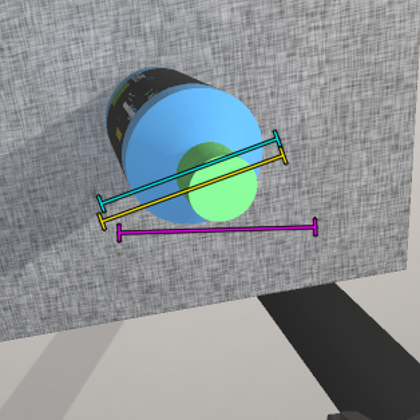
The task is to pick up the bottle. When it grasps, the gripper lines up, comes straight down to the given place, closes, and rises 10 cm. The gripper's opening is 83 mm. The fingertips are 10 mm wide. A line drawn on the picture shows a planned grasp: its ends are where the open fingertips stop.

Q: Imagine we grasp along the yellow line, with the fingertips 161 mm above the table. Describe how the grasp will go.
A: It's held firmly, and lifts cleanly.
